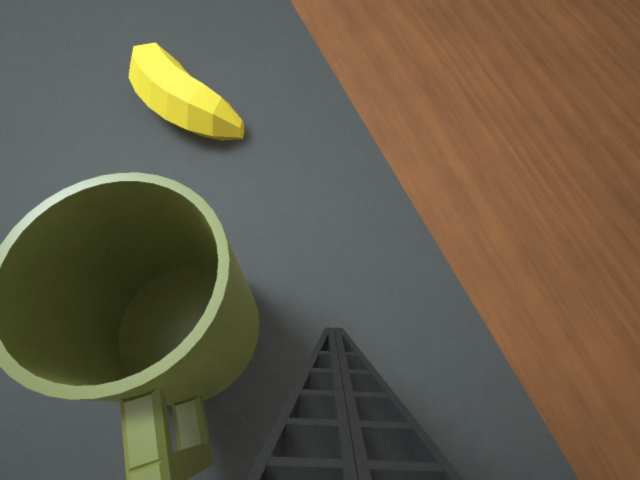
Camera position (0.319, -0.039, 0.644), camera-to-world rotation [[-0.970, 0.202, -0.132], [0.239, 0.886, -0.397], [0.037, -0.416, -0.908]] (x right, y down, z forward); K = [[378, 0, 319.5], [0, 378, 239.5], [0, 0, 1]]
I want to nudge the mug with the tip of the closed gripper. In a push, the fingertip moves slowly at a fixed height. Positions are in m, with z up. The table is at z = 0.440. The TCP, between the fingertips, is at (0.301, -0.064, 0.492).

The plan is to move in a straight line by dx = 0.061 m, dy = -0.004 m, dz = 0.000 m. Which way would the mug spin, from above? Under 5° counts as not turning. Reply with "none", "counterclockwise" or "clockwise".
clockwise

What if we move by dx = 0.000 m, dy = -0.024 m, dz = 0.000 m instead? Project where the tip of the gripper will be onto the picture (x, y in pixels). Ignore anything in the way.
(319, 279)

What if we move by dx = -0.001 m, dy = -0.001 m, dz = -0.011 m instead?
(334, 337)
